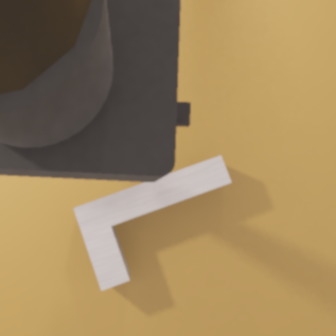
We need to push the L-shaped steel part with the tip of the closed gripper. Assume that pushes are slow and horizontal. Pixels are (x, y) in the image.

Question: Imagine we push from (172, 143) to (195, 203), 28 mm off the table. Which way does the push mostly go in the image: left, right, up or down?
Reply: down

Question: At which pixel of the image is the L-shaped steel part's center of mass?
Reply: (140, 210)

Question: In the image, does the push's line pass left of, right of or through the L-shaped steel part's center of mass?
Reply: Right of it

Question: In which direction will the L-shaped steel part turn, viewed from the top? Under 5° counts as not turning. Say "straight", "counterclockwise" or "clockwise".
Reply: clockwise
